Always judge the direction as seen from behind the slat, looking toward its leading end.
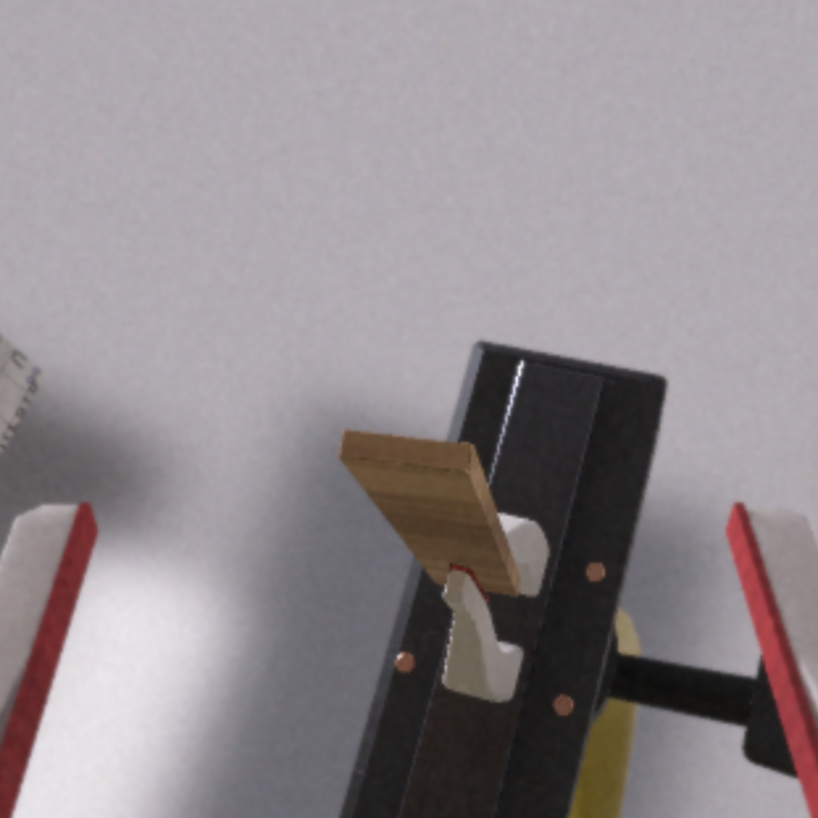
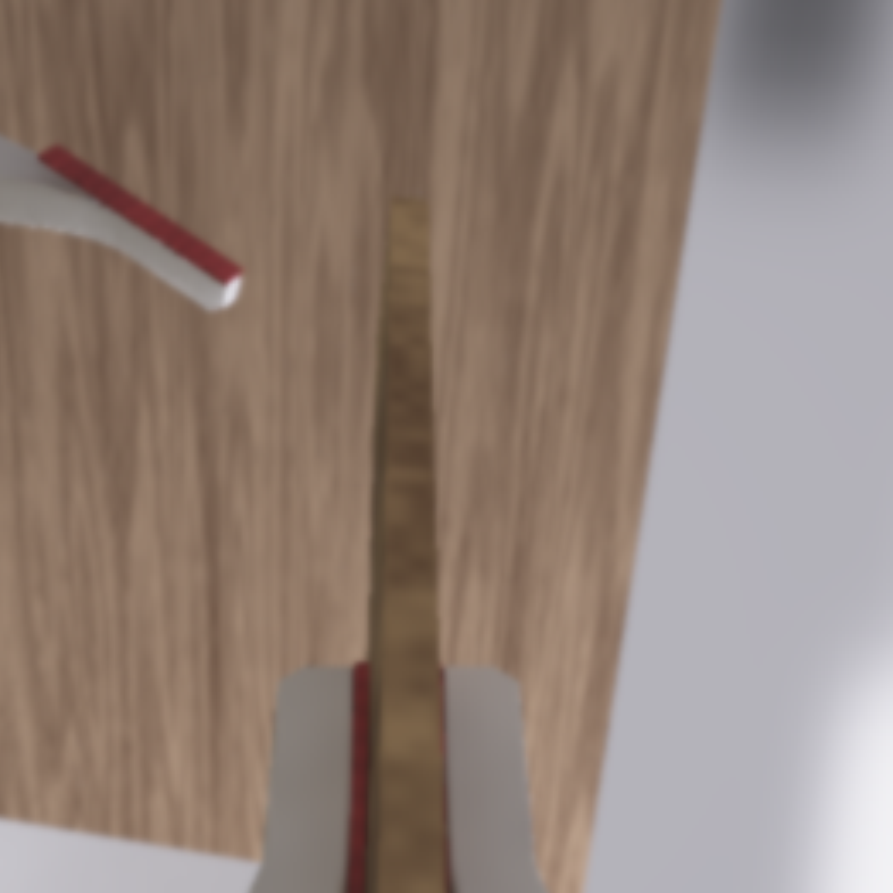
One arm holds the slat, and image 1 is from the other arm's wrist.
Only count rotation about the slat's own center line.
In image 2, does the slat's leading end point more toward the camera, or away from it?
away

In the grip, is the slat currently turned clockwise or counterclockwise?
clockwise
